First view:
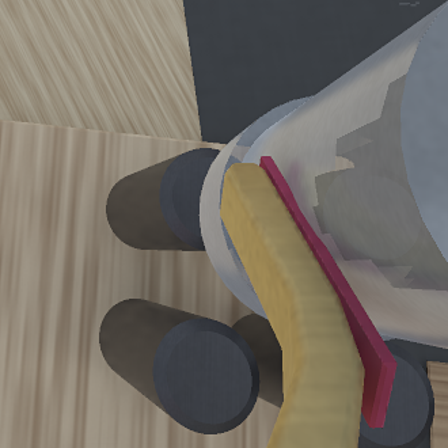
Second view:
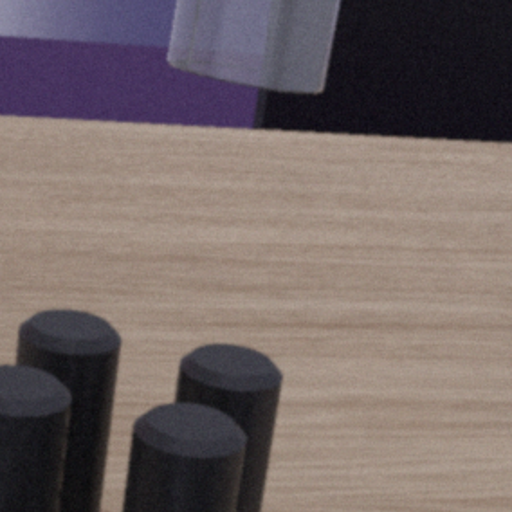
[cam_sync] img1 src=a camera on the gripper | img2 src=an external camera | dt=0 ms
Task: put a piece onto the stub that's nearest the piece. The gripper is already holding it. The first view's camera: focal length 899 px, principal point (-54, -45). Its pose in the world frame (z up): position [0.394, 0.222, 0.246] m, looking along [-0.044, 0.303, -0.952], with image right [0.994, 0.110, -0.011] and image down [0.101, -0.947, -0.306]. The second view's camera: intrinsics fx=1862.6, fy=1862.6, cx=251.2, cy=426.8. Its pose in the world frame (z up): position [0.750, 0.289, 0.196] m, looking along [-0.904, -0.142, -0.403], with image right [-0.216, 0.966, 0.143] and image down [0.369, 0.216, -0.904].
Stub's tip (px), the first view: (212, 198)
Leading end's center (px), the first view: (304, 221)
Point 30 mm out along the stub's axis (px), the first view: (265, 189)
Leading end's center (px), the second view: (245, 76)
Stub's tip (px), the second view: (232, 359)
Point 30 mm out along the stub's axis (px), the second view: (256, 201)
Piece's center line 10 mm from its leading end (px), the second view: (255, 17)
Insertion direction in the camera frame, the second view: [-0.14, 0.90, 0.40]
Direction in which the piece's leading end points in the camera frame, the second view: [-0.18, 0.94, 0.29]
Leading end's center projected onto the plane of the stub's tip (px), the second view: (205, 350)
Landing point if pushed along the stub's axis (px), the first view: (203, 228)
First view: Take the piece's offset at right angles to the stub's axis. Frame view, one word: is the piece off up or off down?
down
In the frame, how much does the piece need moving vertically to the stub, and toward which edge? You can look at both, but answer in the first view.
5.0 mm, toward the top edge
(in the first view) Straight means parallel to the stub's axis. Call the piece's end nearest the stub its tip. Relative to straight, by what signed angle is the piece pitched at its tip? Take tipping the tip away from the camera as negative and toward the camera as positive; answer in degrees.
-7°
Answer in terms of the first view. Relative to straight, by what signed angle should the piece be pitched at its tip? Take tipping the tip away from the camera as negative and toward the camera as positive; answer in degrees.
+7°
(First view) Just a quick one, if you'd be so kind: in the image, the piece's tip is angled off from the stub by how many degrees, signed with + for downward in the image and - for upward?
+2°
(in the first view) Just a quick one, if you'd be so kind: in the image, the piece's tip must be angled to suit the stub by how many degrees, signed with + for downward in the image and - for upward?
-2°
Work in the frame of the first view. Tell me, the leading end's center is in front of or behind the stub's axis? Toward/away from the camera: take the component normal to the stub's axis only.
In front
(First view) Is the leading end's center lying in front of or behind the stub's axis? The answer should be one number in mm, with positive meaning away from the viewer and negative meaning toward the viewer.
-2.8
